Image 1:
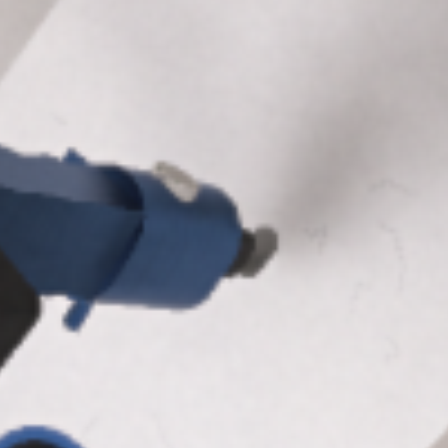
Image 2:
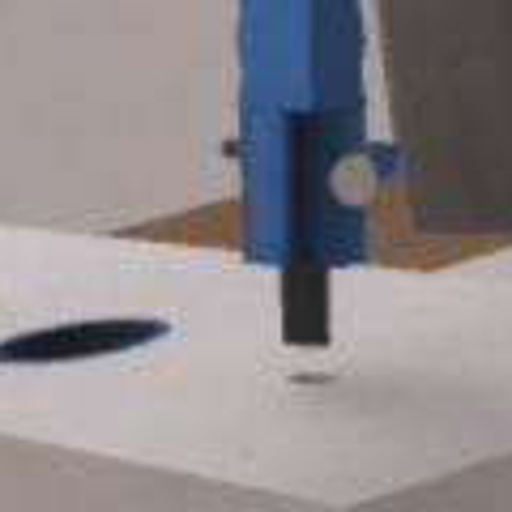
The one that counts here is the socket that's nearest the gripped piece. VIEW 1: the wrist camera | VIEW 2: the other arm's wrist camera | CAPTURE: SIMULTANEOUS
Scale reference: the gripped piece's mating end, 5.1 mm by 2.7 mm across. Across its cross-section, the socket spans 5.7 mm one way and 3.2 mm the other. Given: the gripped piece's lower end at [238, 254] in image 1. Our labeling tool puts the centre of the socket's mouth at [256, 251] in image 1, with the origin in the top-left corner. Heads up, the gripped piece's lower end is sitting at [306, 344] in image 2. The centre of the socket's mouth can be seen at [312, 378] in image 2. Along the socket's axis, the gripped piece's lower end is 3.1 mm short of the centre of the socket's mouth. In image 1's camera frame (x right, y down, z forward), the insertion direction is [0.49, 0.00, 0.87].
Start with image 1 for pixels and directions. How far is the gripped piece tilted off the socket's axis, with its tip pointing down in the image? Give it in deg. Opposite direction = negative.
6
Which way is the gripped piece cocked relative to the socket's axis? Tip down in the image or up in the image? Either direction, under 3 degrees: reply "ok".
down
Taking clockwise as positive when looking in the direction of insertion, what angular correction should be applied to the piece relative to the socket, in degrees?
9°
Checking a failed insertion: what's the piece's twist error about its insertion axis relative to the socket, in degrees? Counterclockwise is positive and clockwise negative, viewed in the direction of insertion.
9°
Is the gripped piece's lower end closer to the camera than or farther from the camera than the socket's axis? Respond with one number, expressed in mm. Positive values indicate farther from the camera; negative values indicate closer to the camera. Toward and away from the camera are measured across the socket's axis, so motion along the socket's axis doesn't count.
0
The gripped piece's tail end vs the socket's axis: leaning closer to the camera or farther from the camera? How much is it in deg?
farther, 4 degrees
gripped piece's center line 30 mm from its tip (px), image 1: [17, 220]
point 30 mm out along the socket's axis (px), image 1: [62, 259]
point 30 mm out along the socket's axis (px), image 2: [266, 42]
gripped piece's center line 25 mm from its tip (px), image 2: [301, 60]
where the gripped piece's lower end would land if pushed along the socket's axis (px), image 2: [311, 378]
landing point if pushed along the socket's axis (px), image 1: [254, 253]
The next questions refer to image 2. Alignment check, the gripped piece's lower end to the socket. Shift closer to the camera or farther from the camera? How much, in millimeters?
0 mm
